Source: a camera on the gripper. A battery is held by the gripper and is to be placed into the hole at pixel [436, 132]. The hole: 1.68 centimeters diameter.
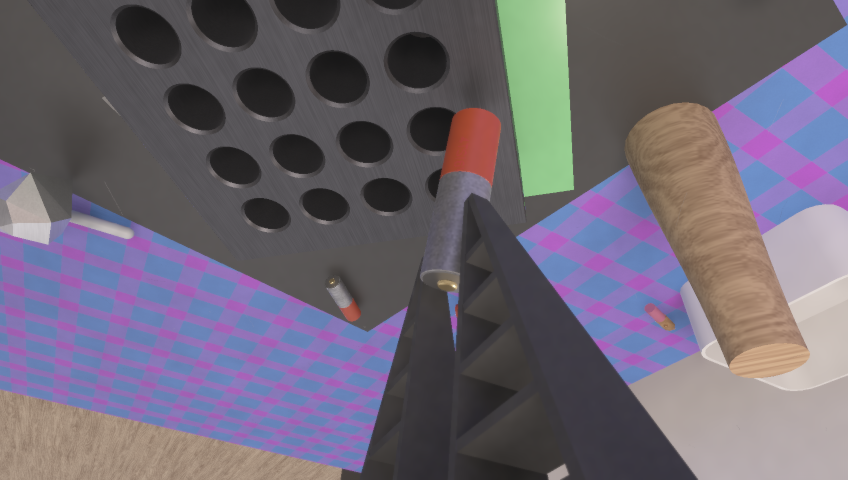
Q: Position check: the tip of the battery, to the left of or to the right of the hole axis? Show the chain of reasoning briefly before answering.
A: Tip at x=476, y=123, hole at x=436, y=132
Gap along the axis ≈ 8.7 mm
Pushed straight in, it lands at x=476, y=106
Its miss has a component of 39.5 px to the right
Scale that way ≈ 3.25 px/mm
Offset = 39.5 / 3.25 = 12.2 mm
Final answer: right
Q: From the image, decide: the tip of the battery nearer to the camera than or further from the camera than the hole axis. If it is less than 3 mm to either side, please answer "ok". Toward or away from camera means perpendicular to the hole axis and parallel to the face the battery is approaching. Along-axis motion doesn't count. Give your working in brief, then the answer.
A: Tip at x=476, y=123, hole at x=436, y=132
Gap along the axis ≈ 8.7 mm
Pushed straight in, it lands at x=476, y=106
Its miss has a component of 25.8 px nearer to the camera
Scale that way ≈ 2.73 px/mm
Offset = 25.8 / 2.73 = 9.5 mm
Final answer: nearer
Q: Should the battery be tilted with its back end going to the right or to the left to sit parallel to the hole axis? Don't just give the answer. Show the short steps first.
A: Tip at x=476, y=123
50 mm back along its center line: x=447, y=282
If it were straight, that would be at x=481, y=255
The difference has a component of 31.9 px to the left
At about 4.25 px/mm, that's 31.9 / 4.25 = 7.5 mm
Its back end leans asin(7.5 / 50) = 9° that way, so its tip points to the right
Final answer: right
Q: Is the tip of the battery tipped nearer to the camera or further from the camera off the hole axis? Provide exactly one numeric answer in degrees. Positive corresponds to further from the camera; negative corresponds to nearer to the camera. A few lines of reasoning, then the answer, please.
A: Tip at x=476, y=123
50 mm back along its center line: x=447, y=282
If it were straight, that would be at x=481, y=255
The difference has a component of 35.8 px further from the camera
At about 2.64 px/mm, that's 35.8 / 2.64 = 13.6 mm
Its back end leans asin(13.6 / 50) = 16° that way, so its tip points nearer to the camera
Final answer: -16
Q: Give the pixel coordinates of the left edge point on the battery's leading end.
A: x=452, y=120
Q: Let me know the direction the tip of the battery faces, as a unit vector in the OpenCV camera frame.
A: [0.19, -0.89, 0.42]
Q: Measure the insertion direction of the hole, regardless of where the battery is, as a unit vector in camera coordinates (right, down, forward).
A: [0.05, -0.74, 0.67]
